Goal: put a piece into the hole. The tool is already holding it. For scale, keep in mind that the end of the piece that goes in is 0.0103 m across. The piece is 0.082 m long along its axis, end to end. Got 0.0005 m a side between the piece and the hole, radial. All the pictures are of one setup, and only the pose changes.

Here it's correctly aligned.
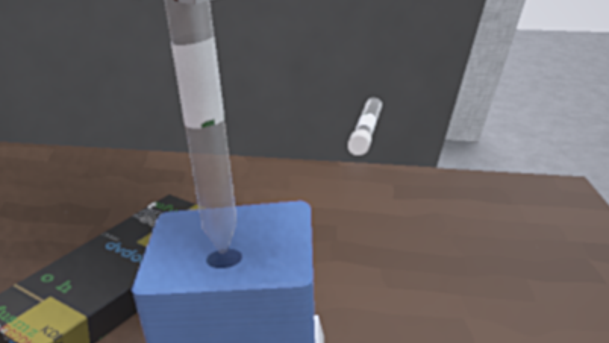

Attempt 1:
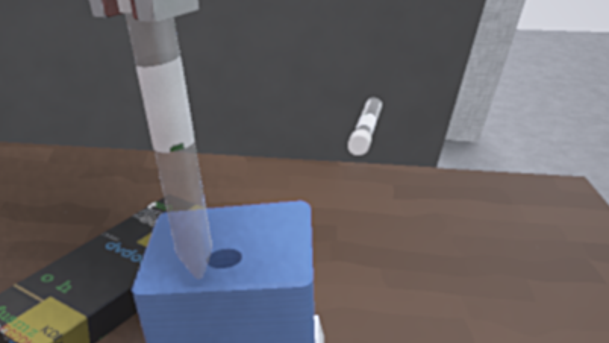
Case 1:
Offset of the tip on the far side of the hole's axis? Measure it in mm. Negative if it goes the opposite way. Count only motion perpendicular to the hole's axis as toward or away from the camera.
-10.9
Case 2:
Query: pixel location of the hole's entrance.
x=224, y=258

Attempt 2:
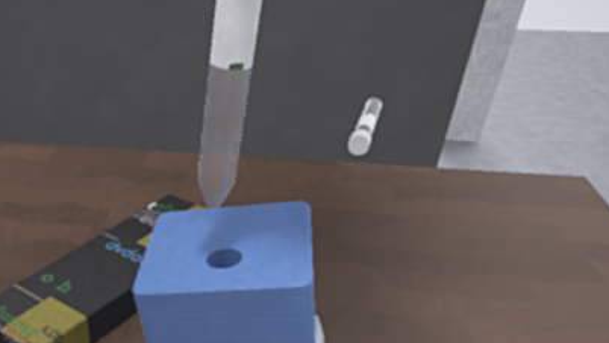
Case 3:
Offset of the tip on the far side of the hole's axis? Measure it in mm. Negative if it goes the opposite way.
0.0
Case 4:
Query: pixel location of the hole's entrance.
x=224, y=258
